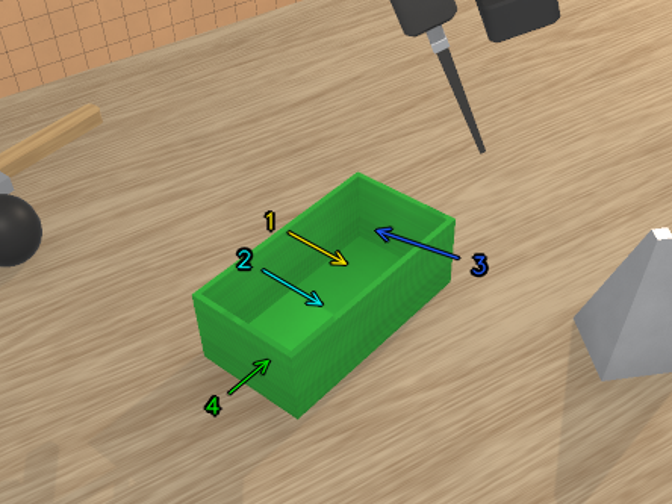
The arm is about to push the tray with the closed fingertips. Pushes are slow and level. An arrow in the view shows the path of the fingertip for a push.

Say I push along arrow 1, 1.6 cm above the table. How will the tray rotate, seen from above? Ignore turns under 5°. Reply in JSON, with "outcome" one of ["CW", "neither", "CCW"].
{"outcome": "CW"}
